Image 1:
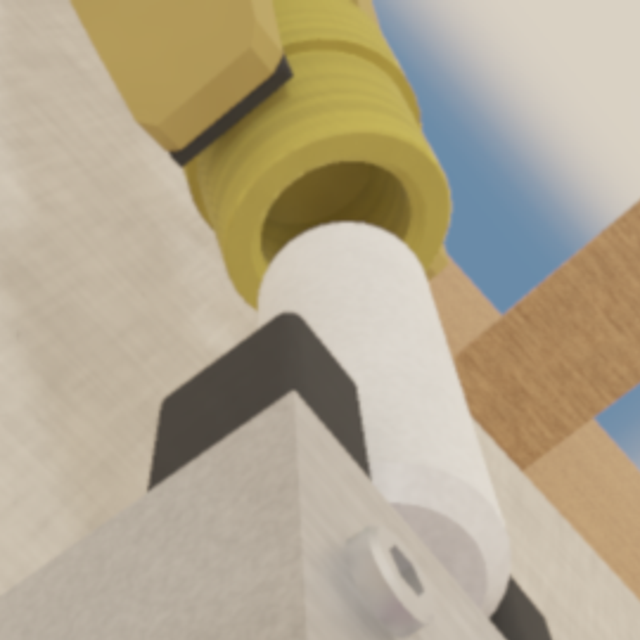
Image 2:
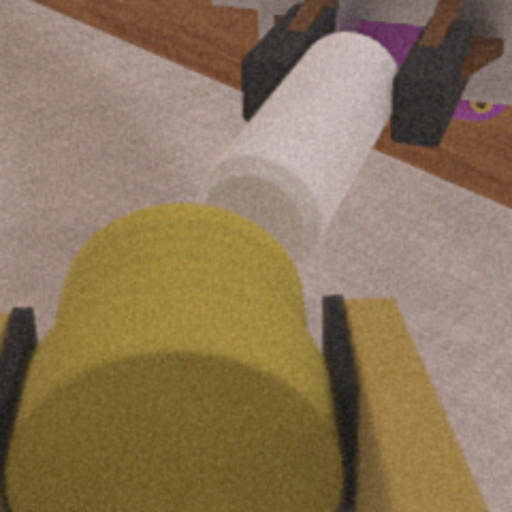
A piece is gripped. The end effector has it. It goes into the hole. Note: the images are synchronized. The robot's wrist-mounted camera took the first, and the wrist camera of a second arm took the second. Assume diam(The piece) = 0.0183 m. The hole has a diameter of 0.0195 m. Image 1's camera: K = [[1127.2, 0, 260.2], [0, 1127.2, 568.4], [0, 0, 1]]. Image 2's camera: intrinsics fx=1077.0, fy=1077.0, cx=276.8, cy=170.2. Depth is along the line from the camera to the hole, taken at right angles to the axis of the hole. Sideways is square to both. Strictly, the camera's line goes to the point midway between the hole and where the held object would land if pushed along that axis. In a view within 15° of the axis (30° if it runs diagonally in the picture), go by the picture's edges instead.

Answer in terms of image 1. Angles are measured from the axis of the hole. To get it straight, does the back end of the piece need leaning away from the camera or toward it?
Away from the camera
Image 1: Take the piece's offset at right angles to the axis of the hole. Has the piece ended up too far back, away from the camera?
No
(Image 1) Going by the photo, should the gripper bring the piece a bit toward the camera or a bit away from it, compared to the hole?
A bit away from the camera, 9 mm.
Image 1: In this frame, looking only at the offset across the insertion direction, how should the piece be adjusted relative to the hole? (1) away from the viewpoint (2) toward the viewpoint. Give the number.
1
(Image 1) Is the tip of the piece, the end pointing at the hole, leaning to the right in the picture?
Yes
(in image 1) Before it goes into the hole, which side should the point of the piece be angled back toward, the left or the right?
It should be angled back toward the left.
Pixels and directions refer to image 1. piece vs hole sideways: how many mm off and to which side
2 mm, left
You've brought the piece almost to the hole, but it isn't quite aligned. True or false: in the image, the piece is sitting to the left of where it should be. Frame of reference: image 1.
True
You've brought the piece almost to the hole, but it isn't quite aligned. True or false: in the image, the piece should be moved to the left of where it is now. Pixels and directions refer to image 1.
False
